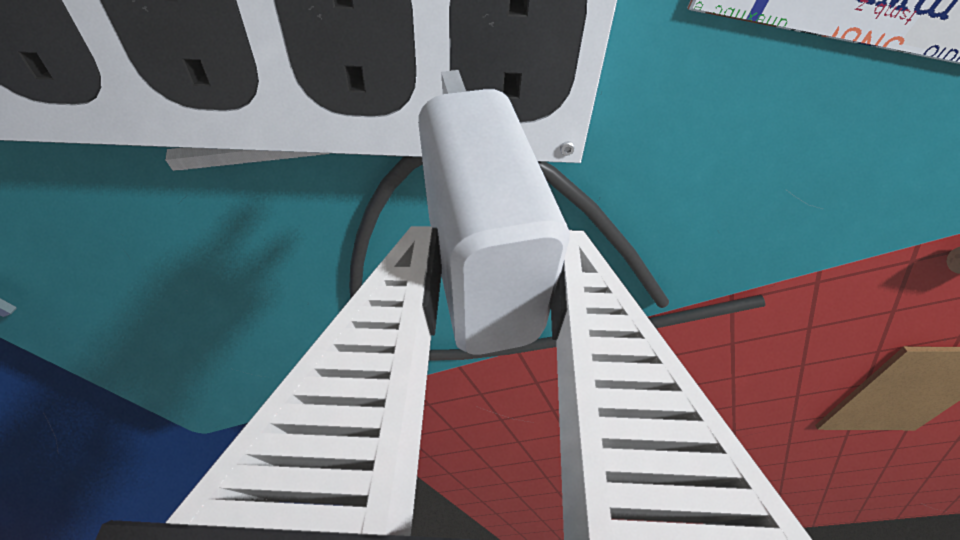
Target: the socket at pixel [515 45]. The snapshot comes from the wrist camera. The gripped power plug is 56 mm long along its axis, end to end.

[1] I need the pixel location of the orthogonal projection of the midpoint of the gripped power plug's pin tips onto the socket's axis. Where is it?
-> [519, 77]
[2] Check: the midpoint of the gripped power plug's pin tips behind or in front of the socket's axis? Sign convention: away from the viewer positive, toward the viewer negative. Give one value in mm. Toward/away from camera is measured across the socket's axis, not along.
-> 11.4
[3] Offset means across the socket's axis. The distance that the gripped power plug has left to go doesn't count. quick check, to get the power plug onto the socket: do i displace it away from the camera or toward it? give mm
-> toward the camera, 11.4 mm
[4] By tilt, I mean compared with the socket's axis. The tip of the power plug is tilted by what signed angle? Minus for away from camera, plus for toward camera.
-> +9°
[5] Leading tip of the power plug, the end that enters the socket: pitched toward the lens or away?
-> Toward the lens
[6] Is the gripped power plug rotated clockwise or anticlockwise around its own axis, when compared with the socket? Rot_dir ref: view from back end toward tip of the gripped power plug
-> anticlockwise
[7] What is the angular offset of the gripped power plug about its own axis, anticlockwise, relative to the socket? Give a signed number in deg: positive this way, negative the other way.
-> 2
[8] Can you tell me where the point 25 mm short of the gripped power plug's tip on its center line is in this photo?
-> [472, 188]
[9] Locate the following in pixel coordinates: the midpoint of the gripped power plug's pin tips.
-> [451, 122]
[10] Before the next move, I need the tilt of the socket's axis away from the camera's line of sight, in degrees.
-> 18
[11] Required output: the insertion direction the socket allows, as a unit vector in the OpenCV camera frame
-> [0.01, -0.70, 0.71]
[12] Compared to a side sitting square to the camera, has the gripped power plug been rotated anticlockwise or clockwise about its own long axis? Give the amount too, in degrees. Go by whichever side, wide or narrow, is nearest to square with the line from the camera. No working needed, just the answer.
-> 13° clockwise
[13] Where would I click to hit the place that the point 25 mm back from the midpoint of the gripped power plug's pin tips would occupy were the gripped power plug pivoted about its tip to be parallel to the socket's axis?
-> [445, 176]
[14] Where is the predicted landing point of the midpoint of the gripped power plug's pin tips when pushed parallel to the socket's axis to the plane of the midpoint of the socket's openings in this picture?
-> [456, 86]
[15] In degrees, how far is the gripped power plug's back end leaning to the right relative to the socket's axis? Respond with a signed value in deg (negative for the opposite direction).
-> 13
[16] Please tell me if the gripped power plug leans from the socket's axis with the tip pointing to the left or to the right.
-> left
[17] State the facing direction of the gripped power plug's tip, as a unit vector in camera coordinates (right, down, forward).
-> [-0.22, -0.79, 0.58]
